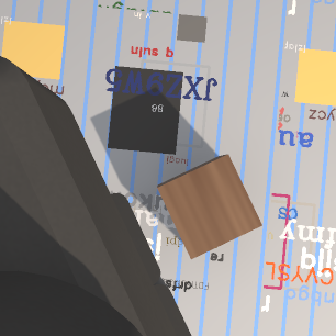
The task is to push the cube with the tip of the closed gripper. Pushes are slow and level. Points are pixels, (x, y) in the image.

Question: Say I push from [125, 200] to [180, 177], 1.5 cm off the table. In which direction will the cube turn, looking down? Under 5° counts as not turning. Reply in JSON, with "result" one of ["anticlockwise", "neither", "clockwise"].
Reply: {"result": "clockwise"}
